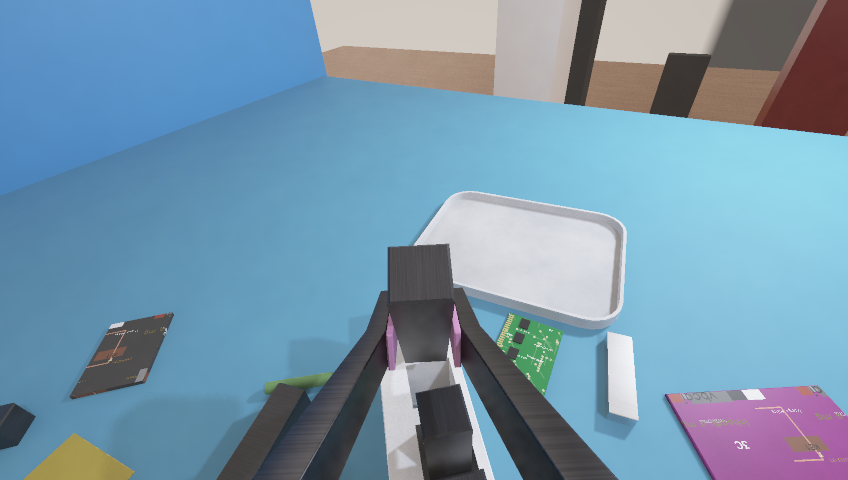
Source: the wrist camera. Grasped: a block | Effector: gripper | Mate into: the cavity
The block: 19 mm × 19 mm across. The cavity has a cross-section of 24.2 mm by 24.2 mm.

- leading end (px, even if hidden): (424, 341)
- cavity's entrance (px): (431, 381)
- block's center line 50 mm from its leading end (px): (422, 305)
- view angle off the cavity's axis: 30°
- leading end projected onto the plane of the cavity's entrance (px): (428, 376)
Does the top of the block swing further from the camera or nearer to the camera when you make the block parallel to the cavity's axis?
further
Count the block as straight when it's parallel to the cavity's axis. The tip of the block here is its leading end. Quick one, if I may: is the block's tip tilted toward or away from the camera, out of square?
Away
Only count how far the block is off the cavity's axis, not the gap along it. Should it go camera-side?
Yes.
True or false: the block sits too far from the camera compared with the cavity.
True
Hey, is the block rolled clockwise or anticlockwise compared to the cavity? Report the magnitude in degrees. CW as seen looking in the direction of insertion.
clockwise, 9°
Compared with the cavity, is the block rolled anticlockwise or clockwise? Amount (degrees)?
clockwise, 9°
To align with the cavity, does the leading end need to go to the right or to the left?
right
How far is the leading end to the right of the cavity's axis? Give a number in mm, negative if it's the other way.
-1.1
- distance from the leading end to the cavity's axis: 3.5 mm
